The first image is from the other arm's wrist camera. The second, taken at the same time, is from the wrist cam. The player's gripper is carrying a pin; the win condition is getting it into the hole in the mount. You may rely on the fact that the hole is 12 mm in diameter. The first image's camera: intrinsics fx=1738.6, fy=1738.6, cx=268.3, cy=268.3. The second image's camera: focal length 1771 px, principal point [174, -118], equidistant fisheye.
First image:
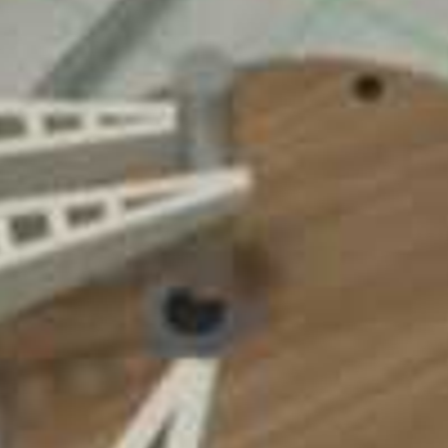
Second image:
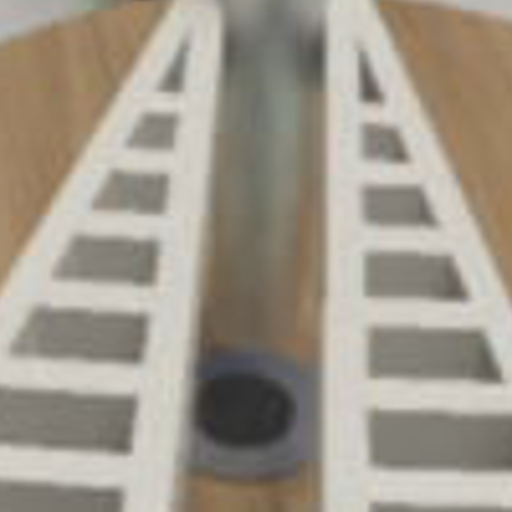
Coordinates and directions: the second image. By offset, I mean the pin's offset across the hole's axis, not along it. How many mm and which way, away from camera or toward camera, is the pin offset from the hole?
2.9 mm away from the camera.
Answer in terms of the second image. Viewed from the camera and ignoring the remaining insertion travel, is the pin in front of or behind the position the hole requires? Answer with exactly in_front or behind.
behind
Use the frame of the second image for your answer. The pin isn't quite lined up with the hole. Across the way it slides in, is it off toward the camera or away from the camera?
away
